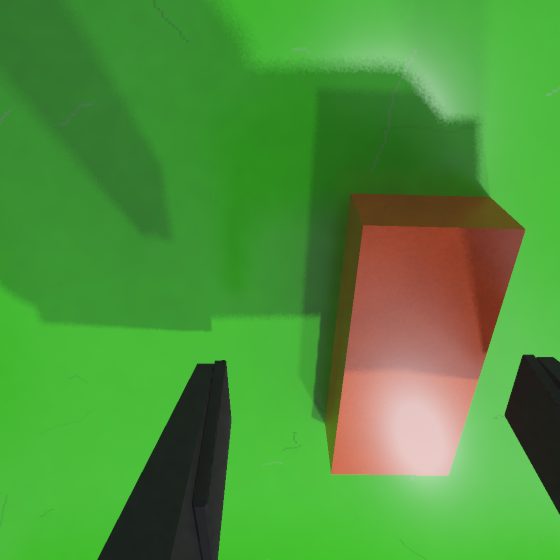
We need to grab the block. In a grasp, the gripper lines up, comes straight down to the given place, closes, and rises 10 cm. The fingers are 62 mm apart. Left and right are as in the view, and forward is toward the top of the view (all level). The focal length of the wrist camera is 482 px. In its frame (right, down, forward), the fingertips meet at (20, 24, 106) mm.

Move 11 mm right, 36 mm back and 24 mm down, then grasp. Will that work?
Yes

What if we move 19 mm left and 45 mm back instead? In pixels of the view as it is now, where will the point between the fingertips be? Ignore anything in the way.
(284, 516)

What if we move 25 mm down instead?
(354, 321)
